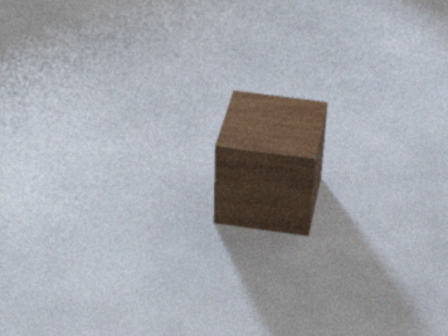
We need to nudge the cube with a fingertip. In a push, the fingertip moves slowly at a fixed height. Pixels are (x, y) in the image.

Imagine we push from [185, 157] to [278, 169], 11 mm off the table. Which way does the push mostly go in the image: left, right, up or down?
right

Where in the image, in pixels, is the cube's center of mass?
[270, 162]

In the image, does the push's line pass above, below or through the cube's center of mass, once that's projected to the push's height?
Above it

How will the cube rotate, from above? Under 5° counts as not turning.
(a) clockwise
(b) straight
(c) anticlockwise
a
